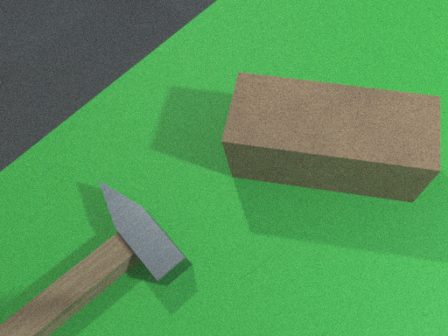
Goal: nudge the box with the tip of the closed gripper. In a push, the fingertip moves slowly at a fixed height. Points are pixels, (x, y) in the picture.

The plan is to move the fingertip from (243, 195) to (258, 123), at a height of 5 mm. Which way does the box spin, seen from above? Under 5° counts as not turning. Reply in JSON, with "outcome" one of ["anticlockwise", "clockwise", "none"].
{"outcome": "clockwise"}
